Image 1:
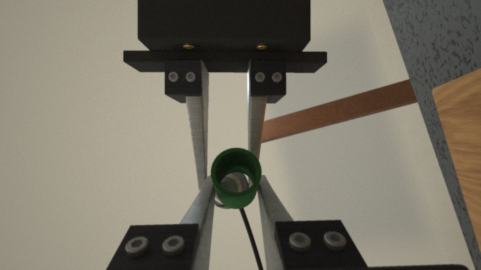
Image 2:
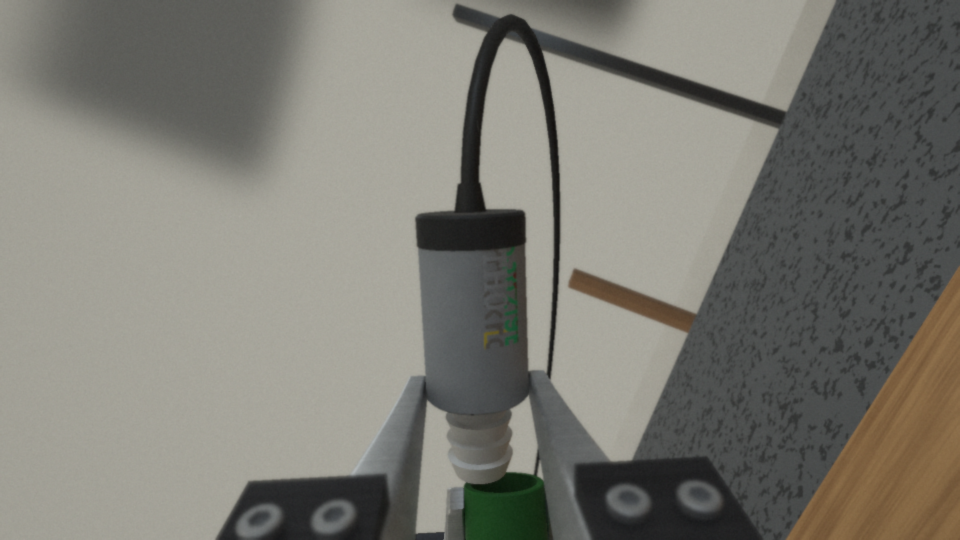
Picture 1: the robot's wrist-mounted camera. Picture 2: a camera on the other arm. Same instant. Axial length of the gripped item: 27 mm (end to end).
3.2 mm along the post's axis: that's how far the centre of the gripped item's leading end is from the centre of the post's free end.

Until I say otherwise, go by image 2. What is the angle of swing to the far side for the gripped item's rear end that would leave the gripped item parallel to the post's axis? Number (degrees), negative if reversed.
+16

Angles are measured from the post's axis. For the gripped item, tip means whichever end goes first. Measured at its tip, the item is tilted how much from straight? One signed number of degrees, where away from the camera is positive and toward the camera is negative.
+16°

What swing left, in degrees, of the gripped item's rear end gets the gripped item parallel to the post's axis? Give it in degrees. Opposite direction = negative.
+1
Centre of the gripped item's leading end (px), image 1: (236, 188)
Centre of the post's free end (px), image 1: (225, 189)
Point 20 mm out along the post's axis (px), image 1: (223, 192)
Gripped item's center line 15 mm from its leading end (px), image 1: (236, 179)
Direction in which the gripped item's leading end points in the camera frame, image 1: [-0.03, 0.41, 0.91]
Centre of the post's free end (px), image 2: (481, 469)
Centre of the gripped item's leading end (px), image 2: (503, 482)
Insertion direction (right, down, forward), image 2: [-0.04, -0.99, -0.17]
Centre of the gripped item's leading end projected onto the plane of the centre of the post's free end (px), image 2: (503, 469)
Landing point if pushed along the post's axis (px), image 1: (236, 188)

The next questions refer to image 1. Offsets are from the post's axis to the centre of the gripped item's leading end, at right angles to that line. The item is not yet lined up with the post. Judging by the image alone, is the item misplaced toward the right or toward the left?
Toward the right

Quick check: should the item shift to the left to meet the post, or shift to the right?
It should shift to the left.
